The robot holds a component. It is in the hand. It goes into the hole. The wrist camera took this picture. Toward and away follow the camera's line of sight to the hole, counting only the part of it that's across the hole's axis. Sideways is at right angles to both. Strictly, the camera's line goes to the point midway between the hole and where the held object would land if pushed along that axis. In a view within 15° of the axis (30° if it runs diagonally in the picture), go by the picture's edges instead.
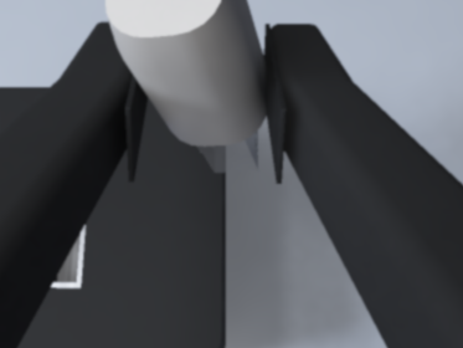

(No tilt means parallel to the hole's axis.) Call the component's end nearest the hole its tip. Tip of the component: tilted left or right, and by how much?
Right by 6°

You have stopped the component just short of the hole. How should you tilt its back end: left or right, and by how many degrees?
Right, 6°

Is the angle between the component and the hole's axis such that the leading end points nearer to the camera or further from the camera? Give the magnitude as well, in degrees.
Nearer, 8°

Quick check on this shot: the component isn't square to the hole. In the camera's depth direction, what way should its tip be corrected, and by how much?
Away from the camera, 8°

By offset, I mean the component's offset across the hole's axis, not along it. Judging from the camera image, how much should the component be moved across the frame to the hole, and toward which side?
33 mm toward the left
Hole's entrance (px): [58, 245]
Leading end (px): [236, 135]
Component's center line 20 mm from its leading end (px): [209, 77]
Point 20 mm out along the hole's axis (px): [24, 220]
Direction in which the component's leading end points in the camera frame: [0.21, 0.44, 0.87]
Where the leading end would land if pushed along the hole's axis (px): [238, 165]
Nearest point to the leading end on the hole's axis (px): [31, 225]
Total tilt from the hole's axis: 10°
